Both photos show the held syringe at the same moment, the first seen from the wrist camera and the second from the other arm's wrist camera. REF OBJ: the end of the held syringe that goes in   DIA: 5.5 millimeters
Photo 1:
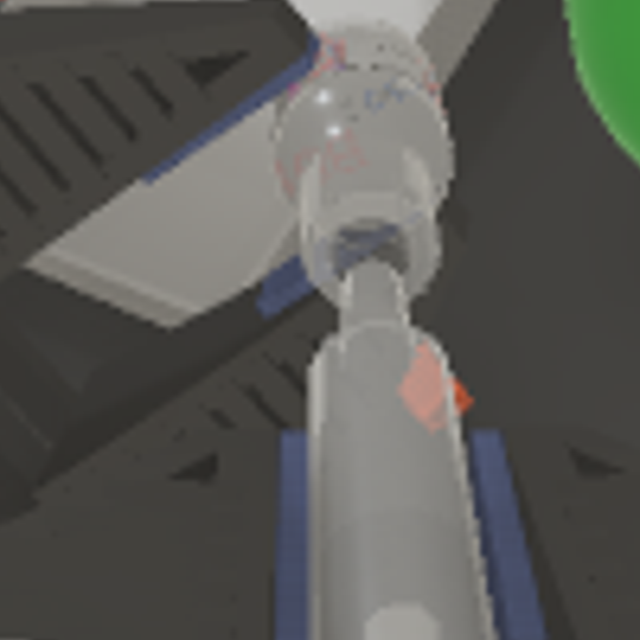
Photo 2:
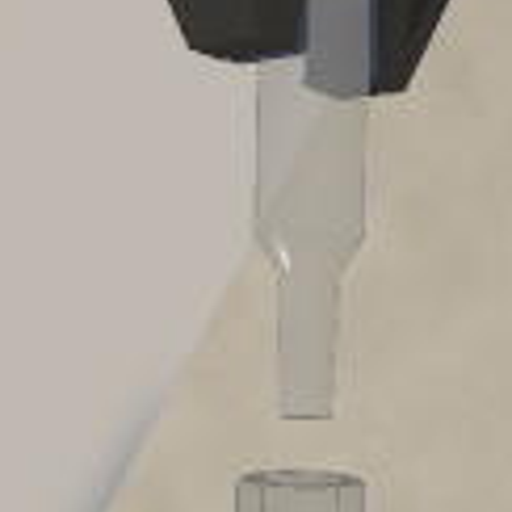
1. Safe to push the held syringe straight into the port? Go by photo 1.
Yes. It's lined up and straight, so push it straight in.
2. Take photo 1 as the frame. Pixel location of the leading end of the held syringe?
(372, 285)
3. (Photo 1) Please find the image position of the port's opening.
(371, 254)
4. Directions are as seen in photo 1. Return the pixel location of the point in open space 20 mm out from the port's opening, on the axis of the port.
(382, 369)
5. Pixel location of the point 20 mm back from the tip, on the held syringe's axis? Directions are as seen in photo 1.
(382, 410)
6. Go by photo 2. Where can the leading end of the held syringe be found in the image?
(305, 417)
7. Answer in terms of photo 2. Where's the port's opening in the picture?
(301, 479)
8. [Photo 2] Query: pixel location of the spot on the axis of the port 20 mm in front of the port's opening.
(307, 247)
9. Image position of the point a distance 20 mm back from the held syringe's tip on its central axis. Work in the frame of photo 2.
(310, 185)
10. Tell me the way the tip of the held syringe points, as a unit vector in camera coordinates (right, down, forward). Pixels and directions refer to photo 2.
[-0.03, 0.99, -0.13]
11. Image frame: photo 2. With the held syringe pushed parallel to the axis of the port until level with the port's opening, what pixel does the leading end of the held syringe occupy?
(303, 479)
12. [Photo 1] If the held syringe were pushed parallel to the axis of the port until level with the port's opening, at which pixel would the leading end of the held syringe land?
(369, 257)
